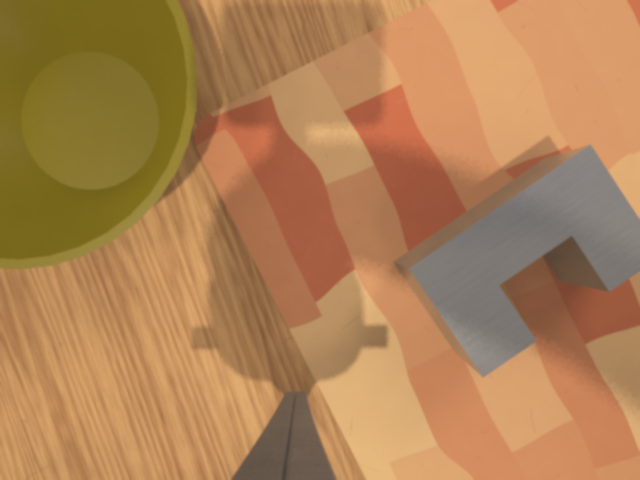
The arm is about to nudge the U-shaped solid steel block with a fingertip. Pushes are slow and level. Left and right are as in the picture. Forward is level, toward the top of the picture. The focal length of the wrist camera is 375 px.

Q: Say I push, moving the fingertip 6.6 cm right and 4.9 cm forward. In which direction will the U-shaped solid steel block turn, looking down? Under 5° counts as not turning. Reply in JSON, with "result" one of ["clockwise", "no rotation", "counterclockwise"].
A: {"result": "no rotation"}
